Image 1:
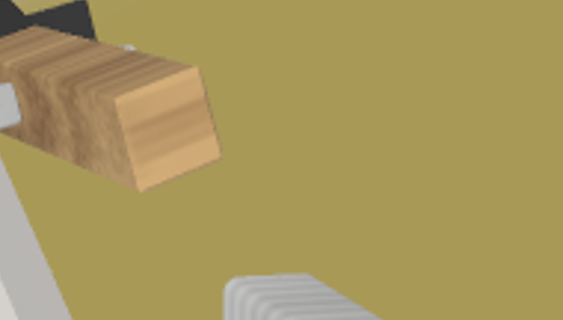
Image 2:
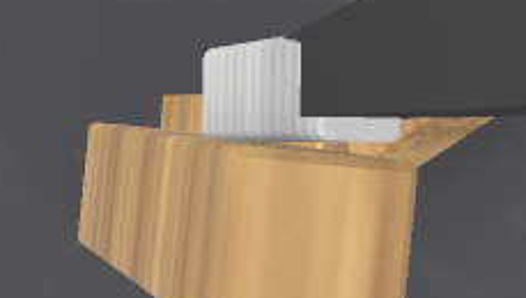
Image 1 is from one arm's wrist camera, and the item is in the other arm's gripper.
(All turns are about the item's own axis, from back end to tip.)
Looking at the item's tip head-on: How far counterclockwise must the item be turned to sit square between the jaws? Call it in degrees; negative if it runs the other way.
-4
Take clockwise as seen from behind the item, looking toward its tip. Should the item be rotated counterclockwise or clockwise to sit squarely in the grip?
Counterclockwise
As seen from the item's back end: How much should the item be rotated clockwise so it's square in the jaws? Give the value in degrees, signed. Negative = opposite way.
-4
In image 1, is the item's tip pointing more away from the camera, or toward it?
Toward
